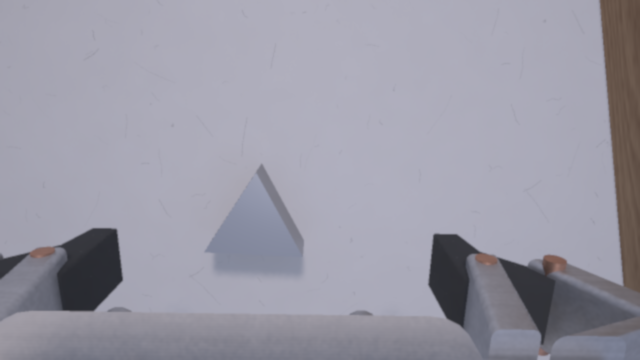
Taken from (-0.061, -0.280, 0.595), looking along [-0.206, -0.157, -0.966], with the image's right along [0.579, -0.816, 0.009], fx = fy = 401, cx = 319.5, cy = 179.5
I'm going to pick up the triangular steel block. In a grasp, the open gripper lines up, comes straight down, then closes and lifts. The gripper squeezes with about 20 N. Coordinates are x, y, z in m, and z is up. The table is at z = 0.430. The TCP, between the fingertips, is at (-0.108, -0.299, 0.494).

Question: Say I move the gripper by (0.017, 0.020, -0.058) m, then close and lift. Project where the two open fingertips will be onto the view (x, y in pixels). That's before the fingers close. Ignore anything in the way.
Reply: (163, 132) and (378, 136)

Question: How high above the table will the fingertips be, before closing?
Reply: 0.006 m

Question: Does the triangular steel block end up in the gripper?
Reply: No.
